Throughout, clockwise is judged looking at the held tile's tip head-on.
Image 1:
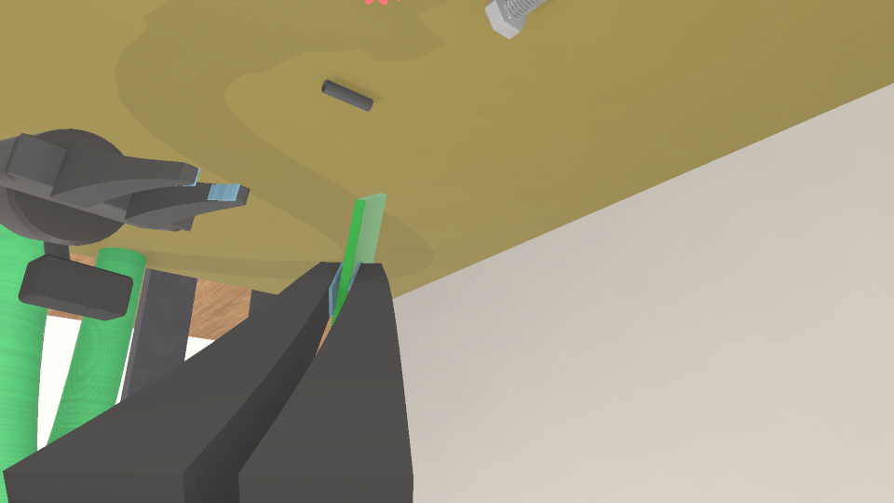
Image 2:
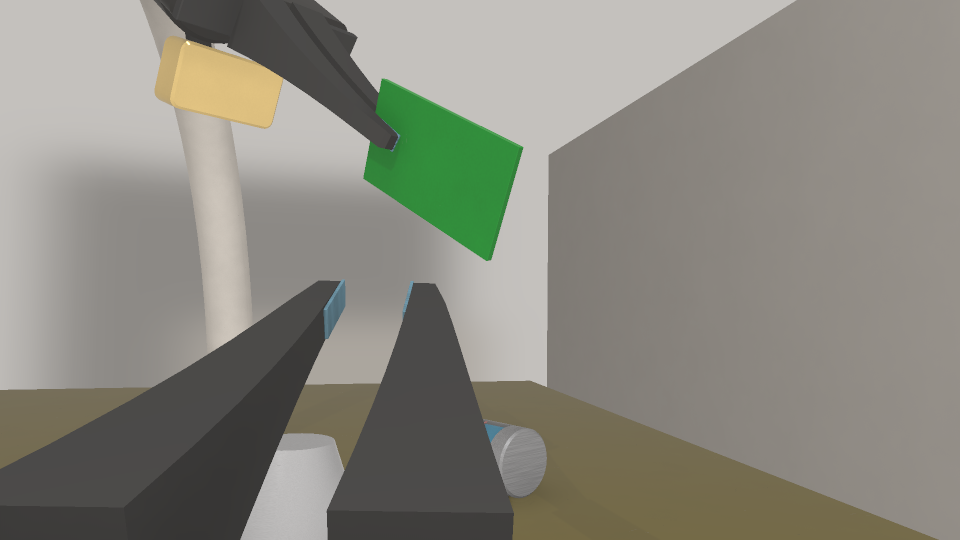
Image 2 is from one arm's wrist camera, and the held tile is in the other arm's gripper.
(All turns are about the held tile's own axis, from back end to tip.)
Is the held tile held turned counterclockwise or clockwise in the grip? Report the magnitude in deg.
counterclockwise, 10°
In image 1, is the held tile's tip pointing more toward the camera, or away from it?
away
